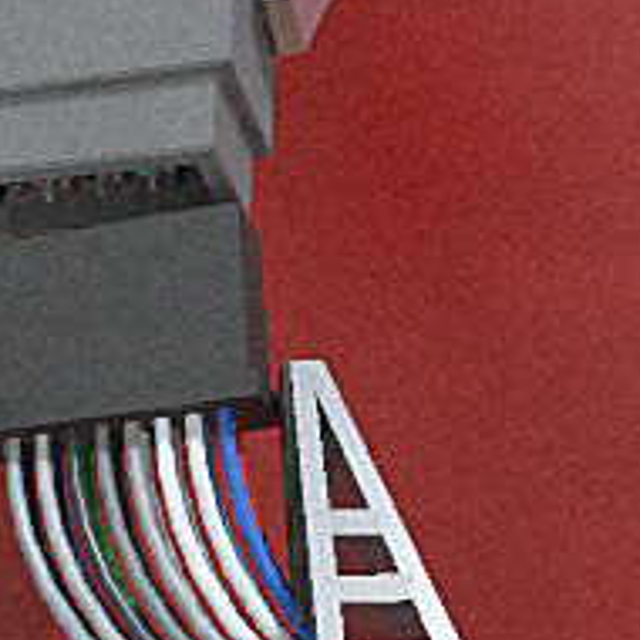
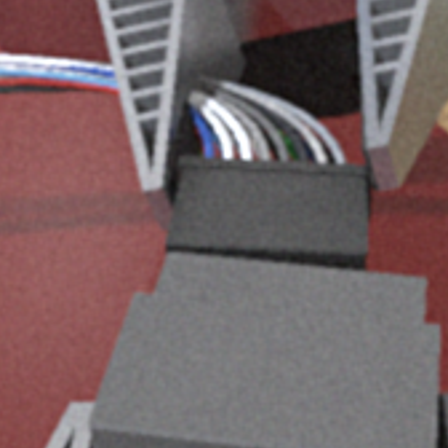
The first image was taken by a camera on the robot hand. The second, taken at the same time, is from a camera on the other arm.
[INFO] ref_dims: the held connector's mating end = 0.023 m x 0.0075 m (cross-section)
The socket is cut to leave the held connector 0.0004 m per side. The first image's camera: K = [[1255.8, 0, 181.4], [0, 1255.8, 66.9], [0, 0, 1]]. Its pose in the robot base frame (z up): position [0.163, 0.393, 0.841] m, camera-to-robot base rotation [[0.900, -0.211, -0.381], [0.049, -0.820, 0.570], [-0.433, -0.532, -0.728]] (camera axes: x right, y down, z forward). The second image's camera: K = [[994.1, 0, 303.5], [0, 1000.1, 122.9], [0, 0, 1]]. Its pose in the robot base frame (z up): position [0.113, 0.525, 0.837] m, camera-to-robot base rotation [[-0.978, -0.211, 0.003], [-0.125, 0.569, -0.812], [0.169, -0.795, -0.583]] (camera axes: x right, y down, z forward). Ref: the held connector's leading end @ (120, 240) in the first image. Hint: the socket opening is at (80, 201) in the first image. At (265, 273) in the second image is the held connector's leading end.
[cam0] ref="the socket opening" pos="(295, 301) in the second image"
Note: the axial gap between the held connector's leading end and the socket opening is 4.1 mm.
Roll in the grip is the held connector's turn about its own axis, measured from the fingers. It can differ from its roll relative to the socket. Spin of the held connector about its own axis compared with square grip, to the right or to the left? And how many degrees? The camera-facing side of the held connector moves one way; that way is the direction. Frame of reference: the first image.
Left, 17 degrees
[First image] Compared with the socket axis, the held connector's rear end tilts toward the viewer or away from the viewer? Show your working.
Leading end at (120, 240)
10 mm back along its center line: (121, 350)
If it were straight, that would be at (108, 348)
The difference has a component of 1.7 px away from the viewer
At about 5.08 px/mm, that's 1.7 / 5.08 = 0.3 mm
Its rear end leans asin(0.3 / 10) = 2° that way, so its leading end points toward the viewer
Answer: Away
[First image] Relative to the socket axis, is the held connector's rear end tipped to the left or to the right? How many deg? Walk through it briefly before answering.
Leading end at (120, 240)
10 mm back along its center line: (121, 350)
If it were straight, that would be at (108, 348)
The difference has a component of 12.5 px to the right
At about 12.2 px/mm, that's 12.5 / 12.2 = 1.0 mm
Its rear end leans asin(1.0 / 10) = 6° that way, so its leading end points to the left
Answer: Right, 6 degrees
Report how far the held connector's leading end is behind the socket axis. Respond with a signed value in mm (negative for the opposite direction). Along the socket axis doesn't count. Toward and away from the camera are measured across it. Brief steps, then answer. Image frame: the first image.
The first image: leading end at (120, 240), socket at (80, 201)
The second image: leading end at (265, 273), socket at (295, 301)
Let g be the gap along the axis, d the offset away from the first image's camera, and s the offset to the right in the first image
s ≈ 3.9 mm
In the first image it looks 2.9 mm out along the axis: 0.86 g + 0.5 d - 0.01 s = 2.9
In the second image it looks 2.5 mm out along the axis: 0.74 g - 0.58 d - 0.33 s = 2.5
Solving: g = 4.1 mm, d = -1.2 mm
Answer: -1.2
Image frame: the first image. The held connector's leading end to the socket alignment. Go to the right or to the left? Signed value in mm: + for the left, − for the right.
+3.9
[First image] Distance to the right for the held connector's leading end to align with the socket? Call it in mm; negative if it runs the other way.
-3.9
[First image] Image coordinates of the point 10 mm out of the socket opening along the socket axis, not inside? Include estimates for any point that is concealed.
(66, 303)
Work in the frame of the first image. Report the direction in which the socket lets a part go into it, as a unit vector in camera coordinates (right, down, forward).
[0.07, -0.80, 0.60]
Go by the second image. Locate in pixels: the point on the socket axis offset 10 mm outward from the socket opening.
(307, 239)
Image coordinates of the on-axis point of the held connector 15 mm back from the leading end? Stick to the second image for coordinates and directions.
(275, 193)
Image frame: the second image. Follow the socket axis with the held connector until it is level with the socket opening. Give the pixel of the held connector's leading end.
(259, 300)
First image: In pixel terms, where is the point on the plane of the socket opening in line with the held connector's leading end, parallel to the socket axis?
(125, 199)
